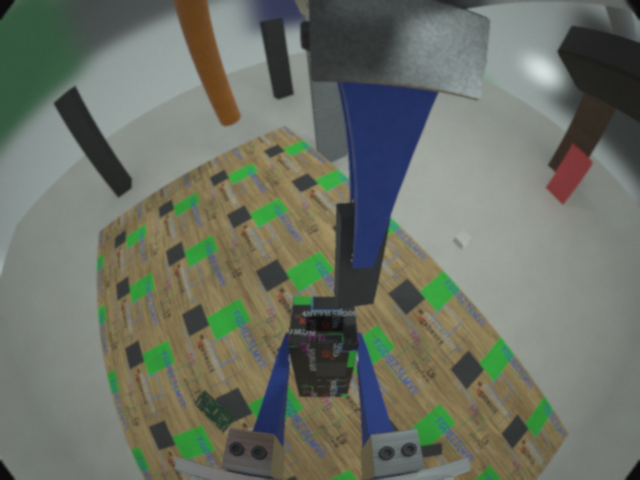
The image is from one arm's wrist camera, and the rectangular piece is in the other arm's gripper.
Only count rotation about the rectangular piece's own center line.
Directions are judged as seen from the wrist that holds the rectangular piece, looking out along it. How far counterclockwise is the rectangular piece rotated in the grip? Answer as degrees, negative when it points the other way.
8
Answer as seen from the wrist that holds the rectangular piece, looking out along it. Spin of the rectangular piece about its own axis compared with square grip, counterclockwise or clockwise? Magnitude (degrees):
8° counterclockwise
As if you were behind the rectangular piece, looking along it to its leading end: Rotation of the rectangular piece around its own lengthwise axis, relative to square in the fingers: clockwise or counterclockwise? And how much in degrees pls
8° counterclockwise
